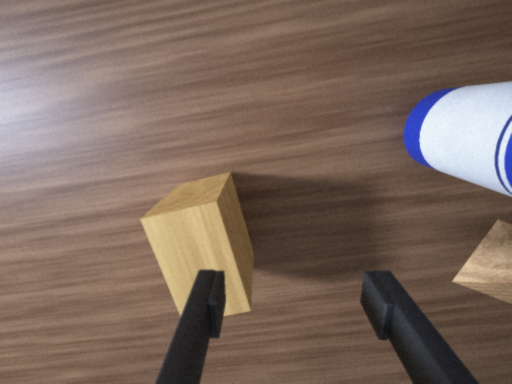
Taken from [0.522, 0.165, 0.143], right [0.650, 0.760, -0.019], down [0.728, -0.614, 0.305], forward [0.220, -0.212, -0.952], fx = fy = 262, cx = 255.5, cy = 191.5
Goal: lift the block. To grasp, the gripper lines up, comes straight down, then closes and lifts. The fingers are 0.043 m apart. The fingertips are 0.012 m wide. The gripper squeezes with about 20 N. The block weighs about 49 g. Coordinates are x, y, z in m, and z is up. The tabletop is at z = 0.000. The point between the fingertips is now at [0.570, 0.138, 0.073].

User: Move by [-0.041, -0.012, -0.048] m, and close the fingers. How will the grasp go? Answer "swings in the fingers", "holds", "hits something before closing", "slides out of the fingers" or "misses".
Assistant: slides out of the fingers
